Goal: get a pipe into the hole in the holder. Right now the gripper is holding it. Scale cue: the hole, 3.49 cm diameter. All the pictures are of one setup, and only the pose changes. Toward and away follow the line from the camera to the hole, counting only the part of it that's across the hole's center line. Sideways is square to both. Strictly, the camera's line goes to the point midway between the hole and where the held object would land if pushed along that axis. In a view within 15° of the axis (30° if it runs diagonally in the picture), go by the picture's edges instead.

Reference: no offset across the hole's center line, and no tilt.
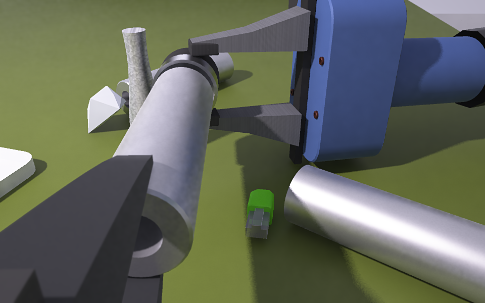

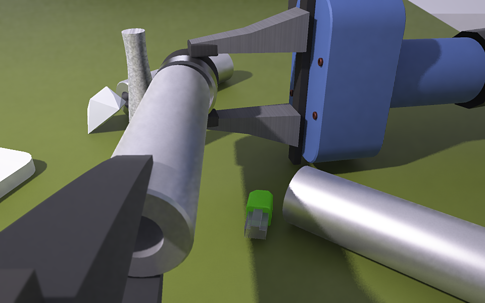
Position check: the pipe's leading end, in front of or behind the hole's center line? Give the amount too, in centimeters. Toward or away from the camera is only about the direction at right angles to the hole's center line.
0.1 cm in front
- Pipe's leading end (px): [179, 94]
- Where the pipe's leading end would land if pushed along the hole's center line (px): [181, 90]

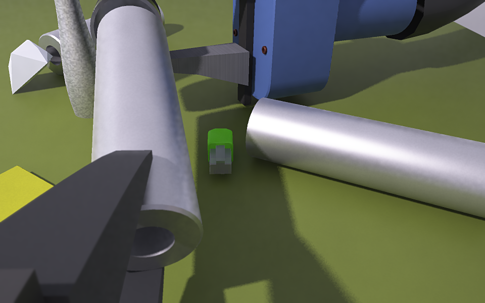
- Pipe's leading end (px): [132, 37]
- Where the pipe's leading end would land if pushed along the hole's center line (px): [132, 30]

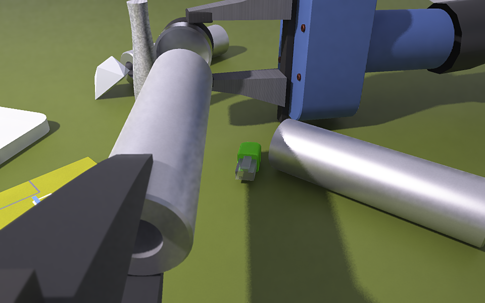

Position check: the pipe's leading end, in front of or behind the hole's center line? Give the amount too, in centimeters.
0.3 cm in front
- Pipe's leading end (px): [181, 78]
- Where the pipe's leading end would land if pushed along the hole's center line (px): [190, 54]

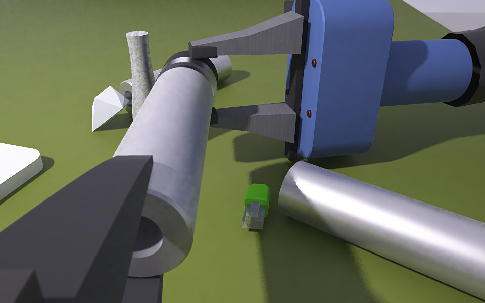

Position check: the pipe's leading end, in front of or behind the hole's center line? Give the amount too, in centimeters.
0.5 cm in front
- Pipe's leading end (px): [183, 96]
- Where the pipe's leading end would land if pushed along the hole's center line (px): [187, 84]

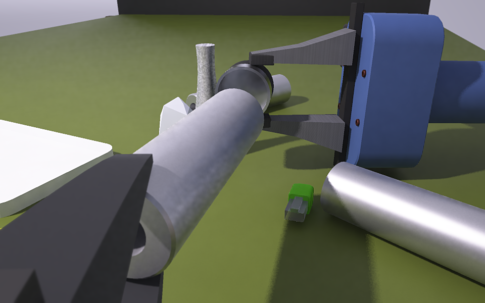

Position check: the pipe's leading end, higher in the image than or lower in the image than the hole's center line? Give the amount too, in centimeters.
0.2 cm lower
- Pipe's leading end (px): [234, 118]
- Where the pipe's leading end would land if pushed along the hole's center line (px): [247, 97]

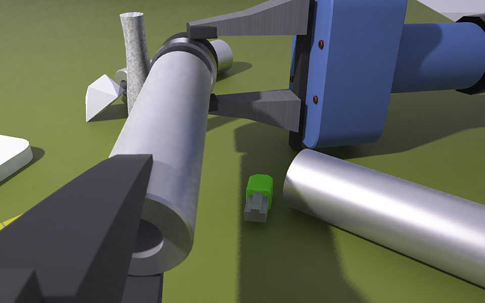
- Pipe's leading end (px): [180, 81]
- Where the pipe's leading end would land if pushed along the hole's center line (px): [182, 75]
